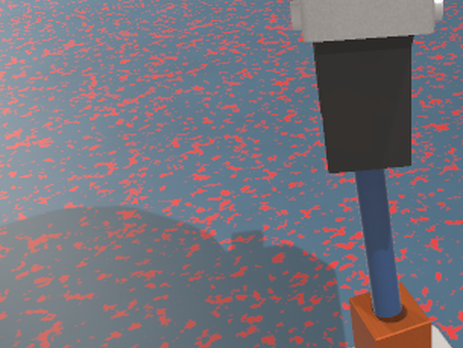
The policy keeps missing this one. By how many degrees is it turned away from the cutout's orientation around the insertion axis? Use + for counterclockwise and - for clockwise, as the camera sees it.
-16°
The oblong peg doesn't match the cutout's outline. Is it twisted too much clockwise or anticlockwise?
clockwise
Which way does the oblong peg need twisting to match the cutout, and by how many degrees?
Counterclockwise, 16°
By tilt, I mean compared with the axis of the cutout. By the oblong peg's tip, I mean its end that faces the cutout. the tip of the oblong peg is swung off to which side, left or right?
right
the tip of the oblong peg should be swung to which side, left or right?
left
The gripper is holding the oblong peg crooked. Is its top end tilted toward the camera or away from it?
away
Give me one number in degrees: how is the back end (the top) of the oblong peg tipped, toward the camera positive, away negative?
-9°
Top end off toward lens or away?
away
